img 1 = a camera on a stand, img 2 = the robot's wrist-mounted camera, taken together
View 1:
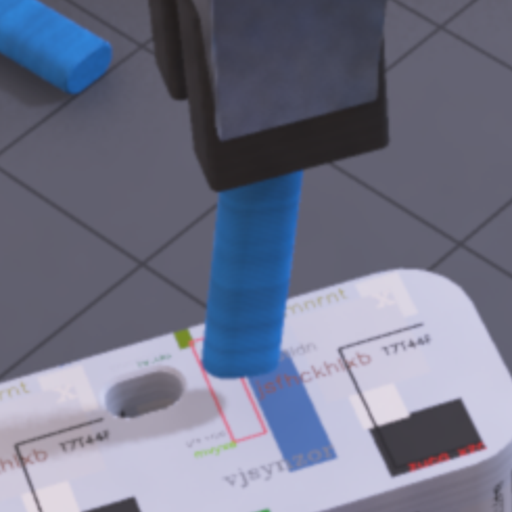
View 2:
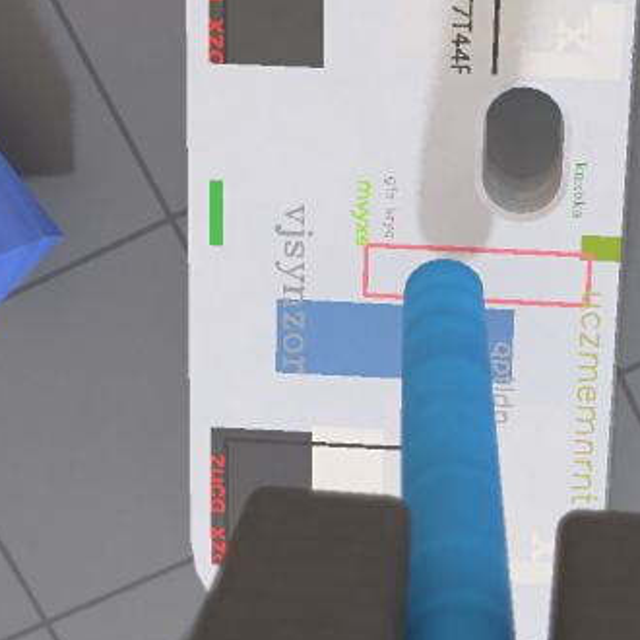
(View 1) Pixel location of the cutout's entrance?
(143, 391)
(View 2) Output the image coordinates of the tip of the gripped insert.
(442, 314)
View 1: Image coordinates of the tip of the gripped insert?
(239, 363)
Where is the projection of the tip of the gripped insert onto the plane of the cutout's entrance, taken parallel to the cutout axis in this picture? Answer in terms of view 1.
(243, 397)
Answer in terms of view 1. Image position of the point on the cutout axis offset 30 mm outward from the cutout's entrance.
(124, 253)
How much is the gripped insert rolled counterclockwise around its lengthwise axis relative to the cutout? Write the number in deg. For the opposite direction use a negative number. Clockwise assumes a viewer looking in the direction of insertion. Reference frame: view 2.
-1
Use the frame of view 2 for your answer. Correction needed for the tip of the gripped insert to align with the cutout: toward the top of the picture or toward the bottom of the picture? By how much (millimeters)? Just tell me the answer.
up, 13.3 mm
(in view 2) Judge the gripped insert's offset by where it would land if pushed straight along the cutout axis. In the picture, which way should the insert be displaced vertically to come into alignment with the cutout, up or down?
Up
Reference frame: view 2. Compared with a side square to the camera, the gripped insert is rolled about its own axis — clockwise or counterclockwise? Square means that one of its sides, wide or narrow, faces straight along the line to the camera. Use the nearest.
clockwise
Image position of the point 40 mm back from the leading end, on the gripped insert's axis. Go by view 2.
(454, 609)
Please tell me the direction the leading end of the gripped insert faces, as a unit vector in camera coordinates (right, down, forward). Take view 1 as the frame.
[-0.10, 0.78, 0.62]
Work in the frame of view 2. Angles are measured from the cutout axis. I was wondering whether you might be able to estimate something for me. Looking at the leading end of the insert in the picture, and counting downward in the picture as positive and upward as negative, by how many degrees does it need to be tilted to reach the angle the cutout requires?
+11°
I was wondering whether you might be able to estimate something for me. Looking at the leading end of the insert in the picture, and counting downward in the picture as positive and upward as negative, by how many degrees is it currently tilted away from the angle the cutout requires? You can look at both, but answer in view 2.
-11°
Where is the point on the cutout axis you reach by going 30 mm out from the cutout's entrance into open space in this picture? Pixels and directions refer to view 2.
(521, 236)
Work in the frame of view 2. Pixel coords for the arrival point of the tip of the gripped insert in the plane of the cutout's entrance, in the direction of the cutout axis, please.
(446, 289)
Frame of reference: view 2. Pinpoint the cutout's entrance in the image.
(522, 152)
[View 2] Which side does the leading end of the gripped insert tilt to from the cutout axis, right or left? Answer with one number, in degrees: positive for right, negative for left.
-4
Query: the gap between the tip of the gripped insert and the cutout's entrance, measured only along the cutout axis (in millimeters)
7.5 mm
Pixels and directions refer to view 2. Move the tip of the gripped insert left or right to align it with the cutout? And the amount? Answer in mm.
right, 7.0 mm
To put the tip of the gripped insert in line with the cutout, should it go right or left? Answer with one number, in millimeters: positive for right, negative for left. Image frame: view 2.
7.0
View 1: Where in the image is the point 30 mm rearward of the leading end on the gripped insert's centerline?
(258, 202)
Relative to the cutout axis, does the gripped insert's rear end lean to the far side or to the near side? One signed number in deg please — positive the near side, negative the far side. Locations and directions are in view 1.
-7
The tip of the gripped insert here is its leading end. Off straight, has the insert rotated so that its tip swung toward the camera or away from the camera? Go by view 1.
Toward the camera
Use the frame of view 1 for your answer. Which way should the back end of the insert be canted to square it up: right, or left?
It should be canted left.
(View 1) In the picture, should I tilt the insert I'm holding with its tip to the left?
No
